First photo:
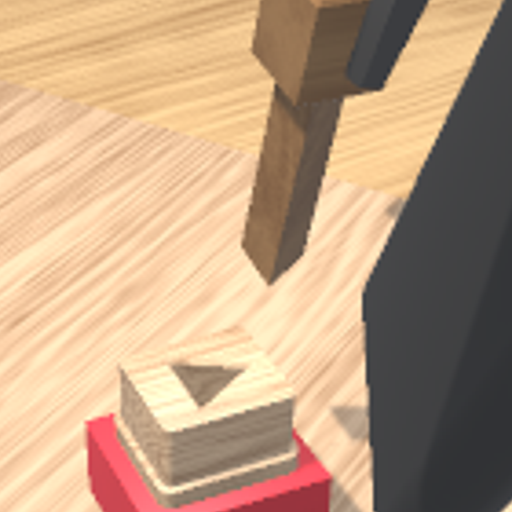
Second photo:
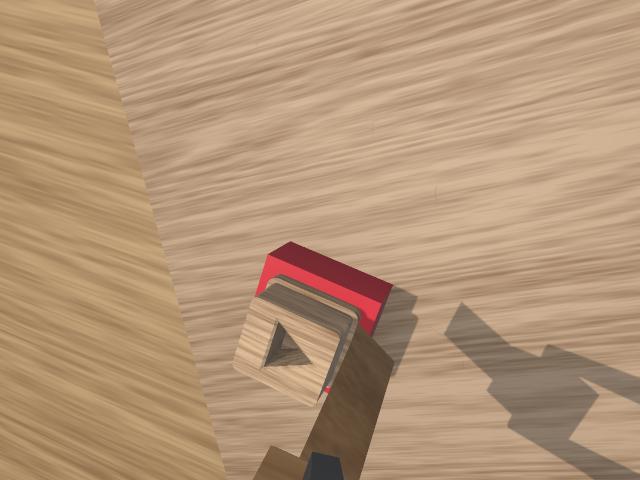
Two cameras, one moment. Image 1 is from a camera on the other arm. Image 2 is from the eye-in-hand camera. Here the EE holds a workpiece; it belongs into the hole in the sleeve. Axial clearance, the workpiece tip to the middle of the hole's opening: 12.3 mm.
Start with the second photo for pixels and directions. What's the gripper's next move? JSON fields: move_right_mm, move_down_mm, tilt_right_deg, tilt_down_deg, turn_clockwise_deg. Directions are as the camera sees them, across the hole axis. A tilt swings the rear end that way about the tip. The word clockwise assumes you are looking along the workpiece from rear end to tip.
{"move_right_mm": -33.9, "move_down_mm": 11.4, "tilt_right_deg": 0, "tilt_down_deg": -11, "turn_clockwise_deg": 1}

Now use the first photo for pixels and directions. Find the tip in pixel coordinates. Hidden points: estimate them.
(270, 265)

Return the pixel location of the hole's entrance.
(205, 376)

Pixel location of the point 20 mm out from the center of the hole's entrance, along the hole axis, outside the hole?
(206, 312)

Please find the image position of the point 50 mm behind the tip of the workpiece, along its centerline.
(308, 104)

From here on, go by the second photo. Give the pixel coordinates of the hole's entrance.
(283, 352)

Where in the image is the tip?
(366, 348)

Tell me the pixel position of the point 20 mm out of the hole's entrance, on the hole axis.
(261, 376)

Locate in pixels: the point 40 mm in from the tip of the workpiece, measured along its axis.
(331, 437)

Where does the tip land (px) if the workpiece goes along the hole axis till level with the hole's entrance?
(375, 334)

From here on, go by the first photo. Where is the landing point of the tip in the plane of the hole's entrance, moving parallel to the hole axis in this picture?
(268, 303)
